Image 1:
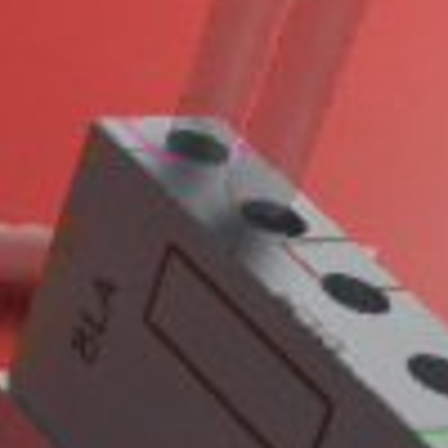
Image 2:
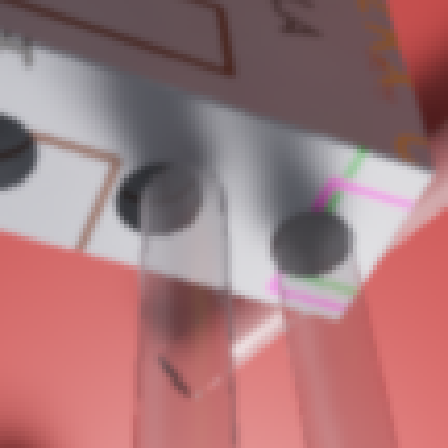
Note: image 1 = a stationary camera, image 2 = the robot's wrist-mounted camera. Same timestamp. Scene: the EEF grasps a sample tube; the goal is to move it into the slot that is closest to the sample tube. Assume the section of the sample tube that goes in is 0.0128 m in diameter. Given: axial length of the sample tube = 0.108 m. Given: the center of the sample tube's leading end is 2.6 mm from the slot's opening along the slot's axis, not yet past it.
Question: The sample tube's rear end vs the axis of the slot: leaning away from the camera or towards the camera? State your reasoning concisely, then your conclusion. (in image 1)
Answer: If it were straight, the sample tube would be seen about 65° from end-on
It's seen about 56° from end-on
Its rear end leans 65 - 56 = 9° towards the camera, so its tip points away from the camera
=> Towards

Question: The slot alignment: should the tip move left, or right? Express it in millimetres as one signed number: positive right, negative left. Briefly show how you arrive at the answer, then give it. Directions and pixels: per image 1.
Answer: Tip at (256, 198), slot at (274, 217)
Gap along the axis ≈ 2.6 mm
Pushed straight in, it lands at (252, 210)
Its miss has a component of 22.5 px left
Scale that way ≈ 5.36 px/mm
Offset = 22.5 / 5.36 = 4.2 mm
=> 4.2
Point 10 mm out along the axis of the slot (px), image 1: (290, 172)
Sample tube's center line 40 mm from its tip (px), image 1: (320, 28)
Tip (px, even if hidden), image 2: (184, 200)
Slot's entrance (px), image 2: (158, 201)
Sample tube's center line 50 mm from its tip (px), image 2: (185, 410)
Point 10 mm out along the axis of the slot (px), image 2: (163, 245)
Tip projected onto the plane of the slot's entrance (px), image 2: (183, 188)

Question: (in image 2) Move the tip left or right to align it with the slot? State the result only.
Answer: Left

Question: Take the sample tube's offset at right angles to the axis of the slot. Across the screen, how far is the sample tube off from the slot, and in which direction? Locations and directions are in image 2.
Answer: 3.9 mm to the right

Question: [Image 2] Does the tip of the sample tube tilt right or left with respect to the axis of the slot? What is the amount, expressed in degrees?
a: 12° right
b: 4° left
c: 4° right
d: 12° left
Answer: c
